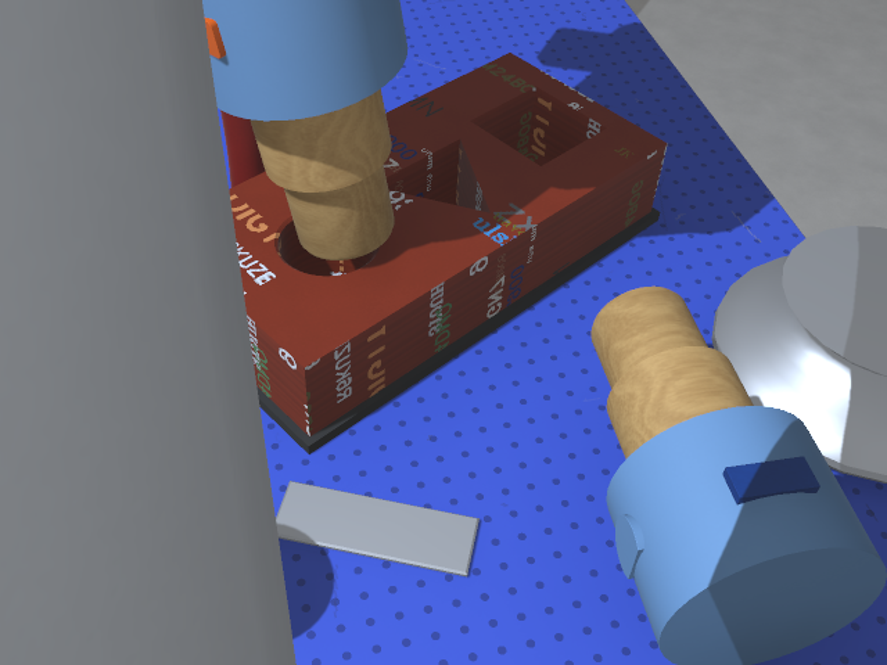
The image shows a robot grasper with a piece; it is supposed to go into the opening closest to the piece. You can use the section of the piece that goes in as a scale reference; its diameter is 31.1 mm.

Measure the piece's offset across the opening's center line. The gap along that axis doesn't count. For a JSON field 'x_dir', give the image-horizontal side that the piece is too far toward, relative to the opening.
right
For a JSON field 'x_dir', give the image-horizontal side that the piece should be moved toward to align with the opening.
left
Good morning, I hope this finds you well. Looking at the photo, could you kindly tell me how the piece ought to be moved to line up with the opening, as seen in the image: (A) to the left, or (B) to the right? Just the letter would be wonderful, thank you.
A
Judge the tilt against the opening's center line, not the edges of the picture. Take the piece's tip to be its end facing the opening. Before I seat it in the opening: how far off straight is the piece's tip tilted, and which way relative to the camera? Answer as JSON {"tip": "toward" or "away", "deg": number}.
{"tip": "toward", "deg": 3}
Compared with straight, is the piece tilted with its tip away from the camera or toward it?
It's tilted with its tip toward the camera.
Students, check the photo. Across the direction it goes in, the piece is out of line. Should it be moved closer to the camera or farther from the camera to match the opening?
Farther
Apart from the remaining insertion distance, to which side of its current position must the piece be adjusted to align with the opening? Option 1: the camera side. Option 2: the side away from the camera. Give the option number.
2
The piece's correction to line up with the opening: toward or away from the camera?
Away
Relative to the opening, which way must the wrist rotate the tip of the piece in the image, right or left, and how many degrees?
Left, 10 degrees
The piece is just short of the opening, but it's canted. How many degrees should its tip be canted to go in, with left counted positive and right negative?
+10°
